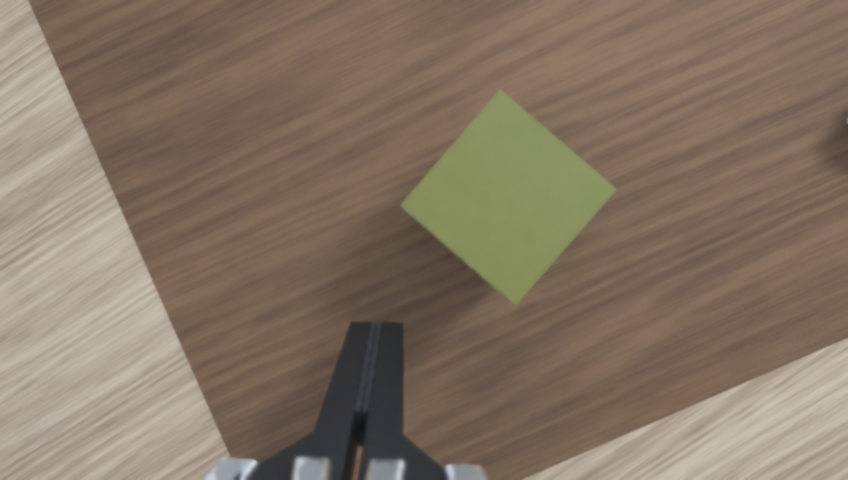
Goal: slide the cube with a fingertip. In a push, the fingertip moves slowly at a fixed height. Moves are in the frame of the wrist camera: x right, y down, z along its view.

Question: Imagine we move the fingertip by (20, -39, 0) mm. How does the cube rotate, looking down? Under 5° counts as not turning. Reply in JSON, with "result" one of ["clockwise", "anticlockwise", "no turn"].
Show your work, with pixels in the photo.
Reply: The push goes from (377, 339) to (449, 199).
In the photo, it goes mostly up.
The center of mass is at (496, 203).
The push's line passes left of the center of mass.
Pushing up, left of the center of mass, turns it clockwise.
Answer: {"result": "clockwise"}

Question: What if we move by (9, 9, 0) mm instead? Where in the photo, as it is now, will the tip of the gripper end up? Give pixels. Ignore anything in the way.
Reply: (408, 370)

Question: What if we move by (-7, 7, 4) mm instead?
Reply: (354, 358)
